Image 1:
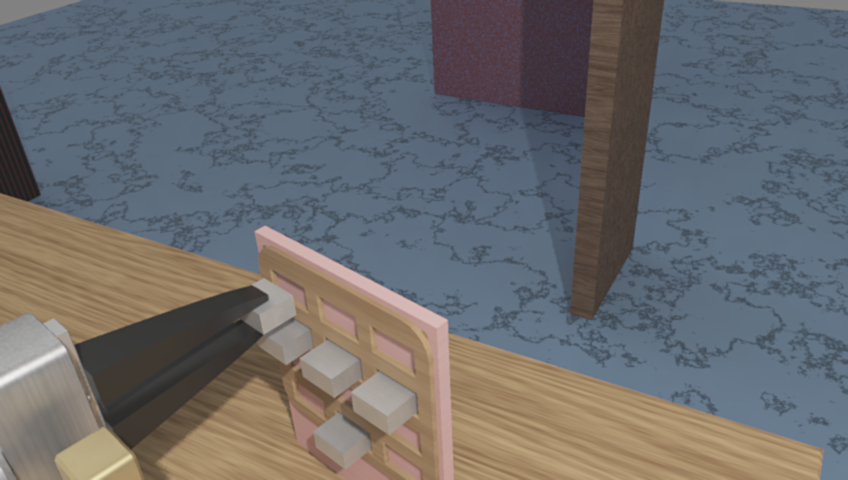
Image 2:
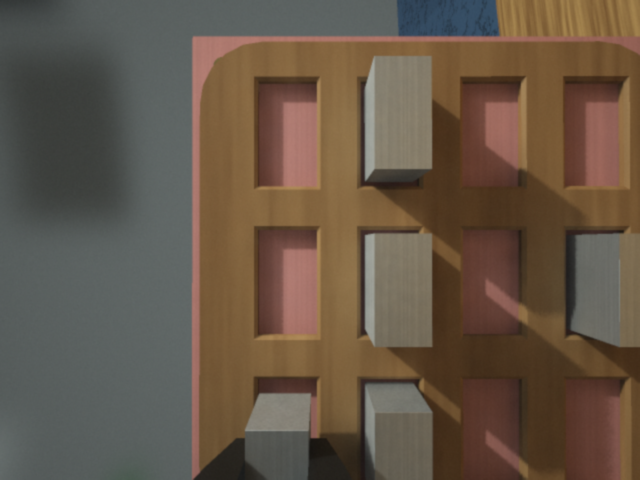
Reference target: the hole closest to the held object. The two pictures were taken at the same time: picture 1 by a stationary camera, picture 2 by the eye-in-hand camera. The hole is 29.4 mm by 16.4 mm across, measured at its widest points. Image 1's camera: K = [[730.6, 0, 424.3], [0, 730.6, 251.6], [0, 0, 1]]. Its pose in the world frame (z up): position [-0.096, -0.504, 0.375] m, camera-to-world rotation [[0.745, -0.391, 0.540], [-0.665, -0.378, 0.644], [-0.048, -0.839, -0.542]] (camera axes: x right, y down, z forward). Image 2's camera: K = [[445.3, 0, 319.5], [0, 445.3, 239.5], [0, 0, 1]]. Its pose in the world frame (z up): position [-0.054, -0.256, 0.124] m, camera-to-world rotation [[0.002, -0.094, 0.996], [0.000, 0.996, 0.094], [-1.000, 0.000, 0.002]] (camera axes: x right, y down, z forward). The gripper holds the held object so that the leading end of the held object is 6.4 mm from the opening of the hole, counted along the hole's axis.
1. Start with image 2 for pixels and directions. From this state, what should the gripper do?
It's lined up and straight, so guide it straight in.

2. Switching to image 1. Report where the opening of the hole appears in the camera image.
(288, 291)

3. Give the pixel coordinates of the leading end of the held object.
(280, 296)

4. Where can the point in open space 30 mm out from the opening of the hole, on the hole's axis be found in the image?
(245, 316)

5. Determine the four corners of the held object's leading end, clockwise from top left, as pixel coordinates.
(263, 278), (292, 295), (296, 314), (267, 296)

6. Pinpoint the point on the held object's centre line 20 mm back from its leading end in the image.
(251, 312)

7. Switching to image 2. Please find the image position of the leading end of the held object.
(285, 444)

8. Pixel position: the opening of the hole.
(287, 433)

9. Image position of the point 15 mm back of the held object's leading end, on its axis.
(279, 474)

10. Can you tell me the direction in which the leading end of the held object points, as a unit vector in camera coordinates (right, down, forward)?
[0.00, 0.00, 1.00]

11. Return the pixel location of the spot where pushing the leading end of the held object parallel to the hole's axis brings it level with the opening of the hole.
(286, 433)

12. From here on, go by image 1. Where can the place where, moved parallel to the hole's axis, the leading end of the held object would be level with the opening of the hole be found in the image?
(288, 291)
